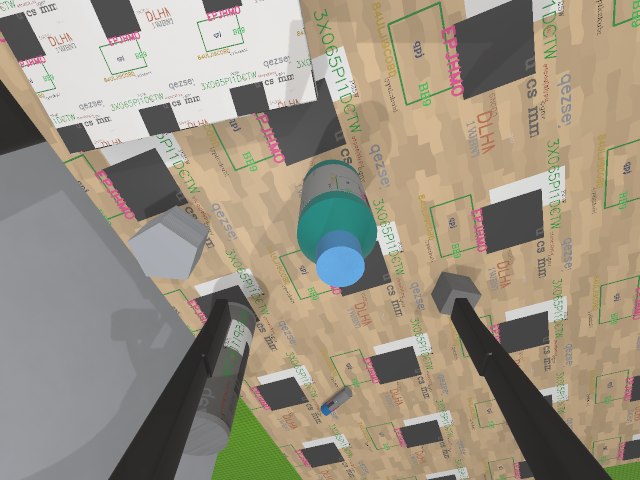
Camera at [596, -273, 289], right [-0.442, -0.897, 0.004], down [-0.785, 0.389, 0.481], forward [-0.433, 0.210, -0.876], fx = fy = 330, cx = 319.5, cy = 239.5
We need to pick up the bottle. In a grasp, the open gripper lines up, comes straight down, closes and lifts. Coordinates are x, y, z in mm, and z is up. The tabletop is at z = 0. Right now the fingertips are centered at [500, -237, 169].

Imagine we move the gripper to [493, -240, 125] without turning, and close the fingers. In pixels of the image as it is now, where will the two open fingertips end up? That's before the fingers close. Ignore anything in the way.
[257, 266] and [433, 265]

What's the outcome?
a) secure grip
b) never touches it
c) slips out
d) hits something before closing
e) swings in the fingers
a

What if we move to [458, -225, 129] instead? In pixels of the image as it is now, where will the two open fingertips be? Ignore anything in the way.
[264, 318] and [427, 318]

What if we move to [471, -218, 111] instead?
[250, 291] and [405, 290]

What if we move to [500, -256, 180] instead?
[260, 311] and [503, 309]

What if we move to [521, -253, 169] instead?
[232, 262] and [474, 261]

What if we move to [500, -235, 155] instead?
[232, 292] and [438, 291]

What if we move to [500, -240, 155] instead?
[241, 288] and [448, 286]

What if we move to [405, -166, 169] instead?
[218, 451] and [381, 450]

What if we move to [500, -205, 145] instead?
[191, 300] and [379, 299]
